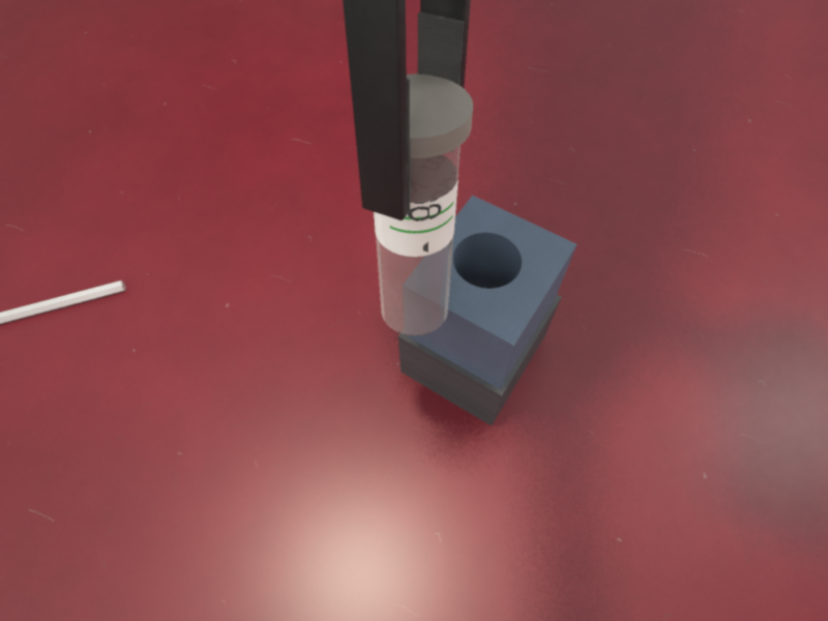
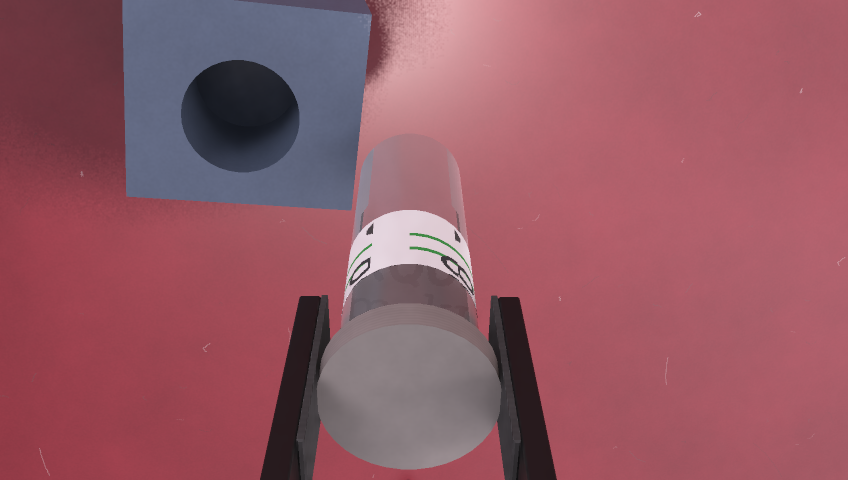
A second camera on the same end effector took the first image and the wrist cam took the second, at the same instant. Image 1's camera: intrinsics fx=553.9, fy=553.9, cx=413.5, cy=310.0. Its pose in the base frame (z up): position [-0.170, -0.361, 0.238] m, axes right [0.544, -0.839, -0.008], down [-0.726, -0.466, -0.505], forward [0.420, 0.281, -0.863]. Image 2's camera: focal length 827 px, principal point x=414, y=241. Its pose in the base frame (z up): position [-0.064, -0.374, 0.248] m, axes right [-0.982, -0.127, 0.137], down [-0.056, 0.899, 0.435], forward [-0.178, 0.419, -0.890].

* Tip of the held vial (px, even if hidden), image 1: x=414, y=310
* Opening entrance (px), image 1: x=487, y=259
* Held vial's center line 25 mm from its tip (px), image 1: x=414, y=256
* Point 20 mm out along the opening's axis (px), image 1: x=493, y=224
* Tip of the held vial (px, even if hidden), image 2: x=410, y=178
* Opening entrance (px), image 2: x=241, y=117
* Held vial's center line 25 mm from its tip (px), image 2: x=409, y=234
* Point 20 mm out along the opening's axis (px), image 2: x=235, y=149
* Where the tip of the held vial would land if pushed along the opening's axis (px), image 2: x=404, y=163
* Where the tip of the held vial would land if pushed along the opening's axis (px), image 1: x=414, y=323
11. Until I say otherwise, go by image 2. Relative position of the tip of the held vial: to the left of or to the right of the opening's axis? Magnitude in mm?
34.3 mm right
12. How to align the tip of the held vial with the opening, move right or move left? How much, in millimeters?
34.3 mm left
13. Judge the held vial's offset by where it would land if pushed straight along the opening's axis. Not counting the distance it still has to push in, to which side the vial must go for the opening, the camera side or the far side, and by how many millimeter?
To the camera side, 14.7 mm.
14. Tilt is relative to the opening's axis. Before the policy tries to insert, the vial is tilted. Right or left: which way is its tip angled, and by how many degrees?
Right, 8 degrees
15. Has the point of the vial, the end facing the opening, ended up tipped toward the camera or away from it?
Toward the camera
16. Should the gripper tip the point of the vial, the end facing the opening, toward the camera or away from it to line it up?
Away from it
